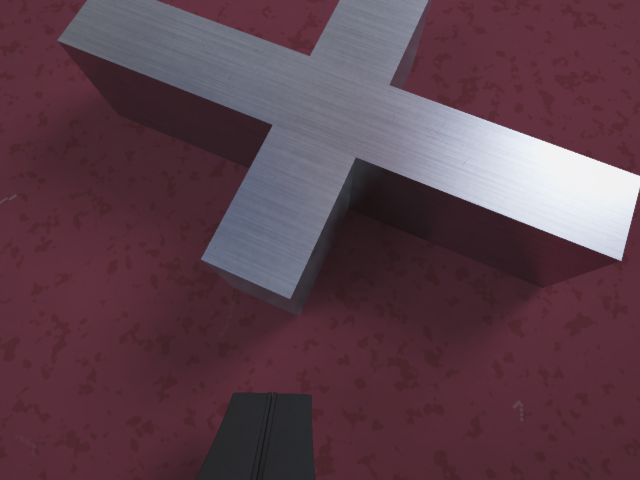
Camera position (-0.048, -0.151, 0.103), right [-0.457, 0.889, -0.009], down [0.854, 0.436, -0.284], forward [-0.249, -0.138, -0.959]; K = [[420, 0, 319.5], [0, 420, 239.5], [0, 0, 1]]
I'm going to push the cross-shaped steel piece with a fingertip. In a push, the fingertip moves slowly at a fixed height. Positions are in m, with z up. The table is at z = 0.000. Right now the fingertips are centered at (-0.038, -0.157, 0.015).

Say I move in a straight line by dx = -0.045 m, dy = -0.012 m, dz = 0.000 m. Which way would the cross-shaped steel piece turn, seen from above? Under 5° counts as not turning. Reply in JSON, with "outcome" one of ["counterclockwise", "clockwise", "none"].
{"outcome": "none"}

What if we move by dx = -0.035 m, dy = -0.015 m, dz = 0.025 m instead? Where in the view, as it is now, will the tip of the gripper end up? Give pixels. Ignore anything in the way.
(279, 172)

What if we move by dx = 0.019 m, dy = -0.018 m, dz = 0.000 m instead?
(143, 444)

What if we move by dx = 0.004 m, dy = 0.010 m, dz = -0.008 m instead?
(309, 437)
